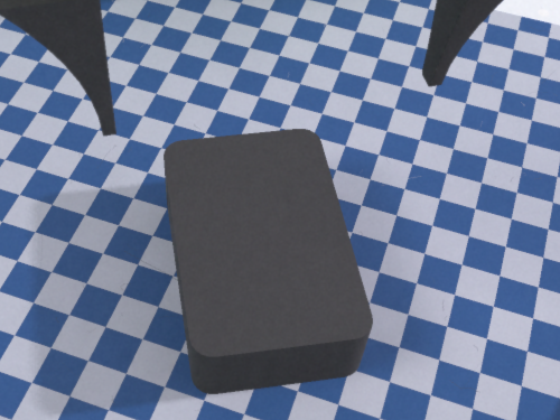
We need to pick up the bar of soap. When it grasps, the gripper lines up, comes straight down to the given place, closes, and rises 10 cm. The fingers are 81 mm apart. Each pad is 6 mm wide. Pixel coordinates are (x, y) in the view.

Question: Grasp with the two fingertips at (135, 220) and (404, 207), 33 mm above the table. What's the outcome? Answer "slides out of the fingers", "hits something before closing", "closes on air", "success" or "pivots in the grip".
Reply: closes on air
